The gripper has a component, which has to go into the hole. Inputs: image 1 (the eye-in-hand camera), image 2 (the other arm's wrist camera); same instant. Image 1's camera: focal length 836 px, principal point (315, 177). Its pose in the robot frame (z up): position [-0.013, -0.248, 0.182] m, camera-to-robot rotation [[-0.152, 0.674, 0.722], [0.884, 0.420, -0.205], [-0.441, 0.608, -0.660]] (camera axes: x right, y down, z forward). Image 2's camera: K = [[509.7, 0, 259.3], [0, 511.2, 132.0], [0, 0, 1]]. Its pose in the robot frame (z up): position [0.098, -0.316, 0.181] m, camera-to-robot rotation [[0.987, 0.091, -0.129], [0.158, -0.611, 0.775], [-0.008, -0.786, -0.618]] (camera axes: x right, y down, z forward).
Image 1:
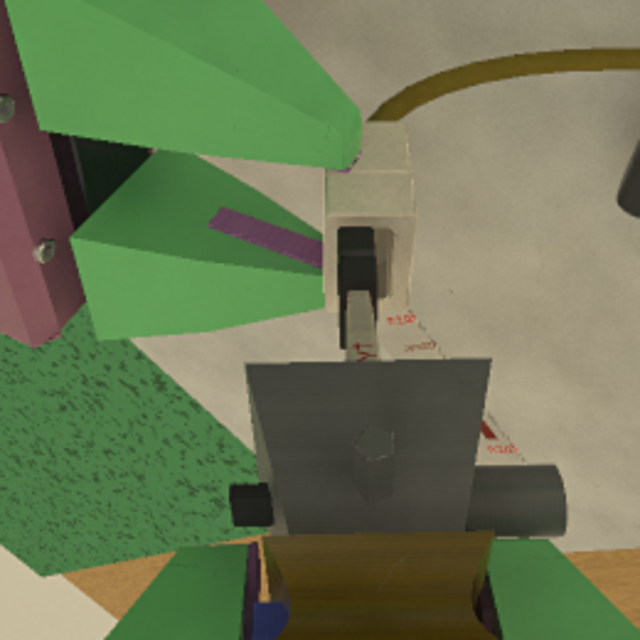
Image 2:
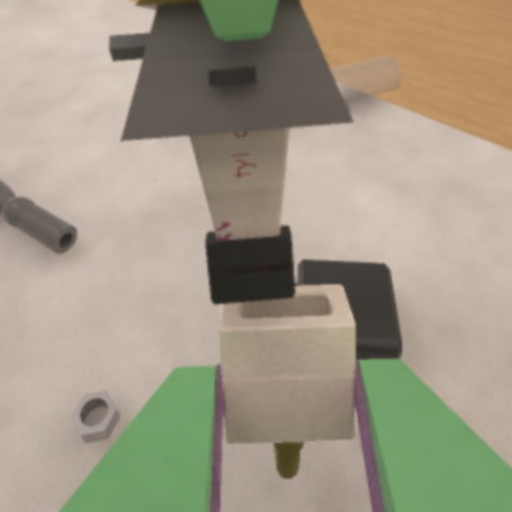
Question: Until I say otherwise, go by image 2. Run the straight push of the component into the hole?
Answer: No. Swing the component's tail end 2° to the right, pivoting on its tip. Shift the component 6 mm to the right and 3 mm further from the camera. Then guide it straight in.
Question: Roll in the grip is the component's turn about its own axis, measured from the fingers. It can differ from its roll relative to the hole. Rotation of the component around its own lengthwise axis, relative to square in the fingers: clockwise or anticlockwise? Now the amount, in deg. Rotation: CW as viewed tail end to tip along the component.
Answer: 0°
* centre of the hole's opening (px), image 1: (368, 266)
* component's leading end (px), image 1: (354, 260)
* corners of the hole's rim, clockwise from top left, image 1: (347, 229), (395, 229), (388, 301), (344, 301)
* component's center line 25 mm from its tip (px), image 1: (363, 395)
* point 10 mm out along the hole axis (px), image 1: (372, 315)
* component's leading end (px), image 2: (253, 294)
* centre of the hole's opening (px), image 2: (284, 304)
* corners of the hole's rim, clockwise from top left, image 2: (239, 295), (327, 292), (333, 314), (238, 317)
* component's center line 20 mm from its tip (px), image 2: (244, 186)
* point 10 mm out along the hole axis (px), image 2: (283, 254)
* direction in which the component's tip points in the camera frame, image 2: [0.07, 0.98, 0.20]
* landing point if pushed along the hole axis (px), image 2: (254, 313)
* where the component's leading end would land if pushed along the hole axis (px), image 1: (354, 242)
